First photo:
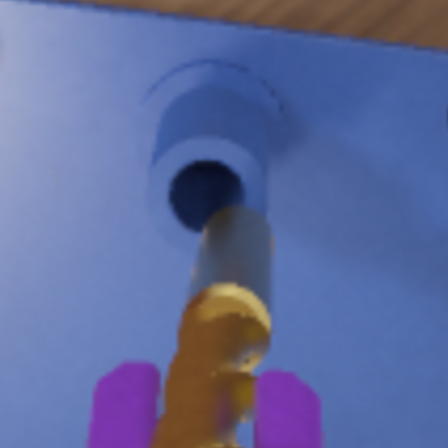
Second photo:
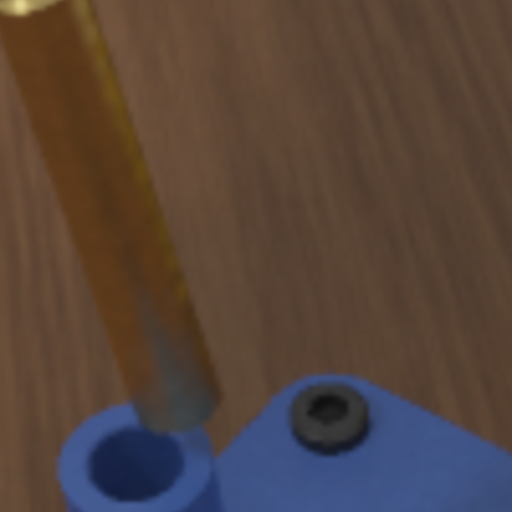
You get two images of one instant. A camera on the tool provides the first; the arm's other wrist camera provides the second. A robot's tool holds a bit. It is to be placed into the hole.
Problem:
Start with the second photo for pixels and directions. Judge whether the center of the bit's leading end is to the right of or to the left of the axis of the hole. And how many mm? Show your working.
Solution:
Leading end at (179, 406), hole at (135, 461)
Gap along the axis ≈ 3.9 mm
Pushed straight in, it lands at (187, 448)
Its miss has a component of 53.9 px to the right
Scale that way ≈ 15.36 px/mm
Offset = 53.9 / 15.36 = 3.5 mm
So: 3.5 mm right

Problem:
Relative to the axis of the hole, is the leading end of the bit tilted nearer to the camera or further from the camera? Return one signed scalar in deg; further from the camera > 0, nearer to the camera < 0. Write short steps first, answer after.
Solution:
If it were straight, the bit would be seen about 43° from end-on
It's seen about 46° from end-on
Its tail end leans 46 - 43 = 3° further from the camera, so its leading end points nearer to the camera
So: -3

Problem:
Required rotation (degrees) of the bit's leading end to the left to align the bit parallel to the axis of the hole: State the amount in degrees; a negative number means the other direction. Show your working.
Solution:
Leading end at (179, 406)
30 mm back along its center line: (54, 44)
If it were straight, that would be at (111, 50)
The difference has a component of 54.2 px to the left
At about 17.3 px/mm, that's 54.2 / 17.3 = 3.1 mm
Its tail end leans asin(3.1 / 30) = 6° that way, so its leading end points to the right
So: +6

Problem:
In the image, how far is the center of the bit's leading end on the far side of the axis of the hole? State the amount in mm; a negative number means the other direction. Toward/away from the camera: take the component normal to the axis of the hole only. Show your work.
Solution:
The second photo: leading end at (179, 406), hole at (135, 461)
The first photo: leading end at (237, 240), hole at (207, 197)
Let g be the gap along the axis, d the offset away from the second photo's camera, and s the offset to the right in the second photo
s ≈ 3.5 mm
In the second photo it looks 2.8 mm out along the axis: 0.66 g + 0.75 d - 0.01 s = 2.8
In the first photo it looks 3.2 mm out along the axis: 0.26 g - 0.68 d + 0.69 s = 3.2
Solving: g = 3.9 mm, d = 0.3 mm
So: +0.3

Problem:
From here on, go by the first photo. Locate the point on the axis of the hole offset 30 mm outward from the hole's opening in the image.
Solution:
(199, 314)

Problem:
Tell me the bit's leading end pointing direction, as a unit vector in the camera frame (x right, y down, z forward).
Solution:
[0.09, 0.06, 0.99]

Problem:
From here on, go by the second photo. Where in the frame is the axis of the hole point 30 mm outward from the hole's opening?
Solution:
(62, 117)

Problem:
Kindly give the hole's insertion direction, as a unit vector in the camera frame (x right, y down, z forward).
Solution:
[0.19, 0.82, 0.53]

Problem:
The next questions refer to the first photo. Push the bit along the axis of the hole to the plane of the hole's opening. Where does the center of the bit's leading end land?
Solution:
(238, 226)

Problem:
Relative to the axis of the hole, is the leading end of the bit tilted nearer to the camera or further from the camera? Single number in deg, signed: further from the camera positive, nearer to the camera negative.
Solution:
+7

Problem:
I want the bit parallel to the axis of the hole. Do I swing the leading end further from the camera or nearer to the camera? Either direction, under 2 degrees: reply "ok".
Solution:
nearer
